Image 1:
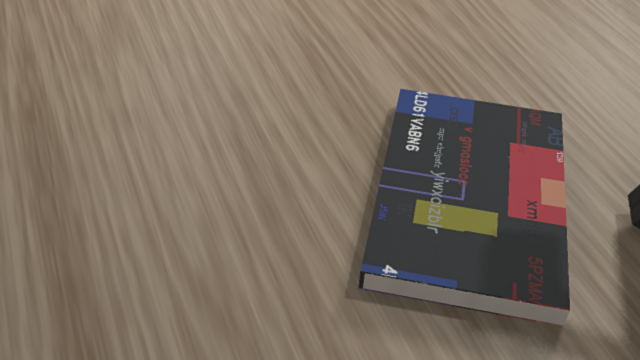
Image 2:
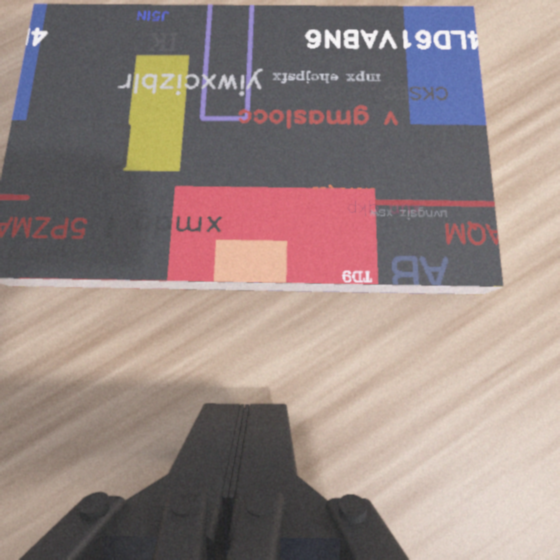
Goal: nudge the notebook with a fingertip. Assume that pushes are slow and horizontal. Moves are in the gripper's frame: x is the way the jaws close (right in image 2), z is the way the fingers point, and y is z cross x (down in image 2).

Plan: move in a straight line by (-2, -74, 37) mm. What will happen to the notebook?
It slides along with almost no turn.
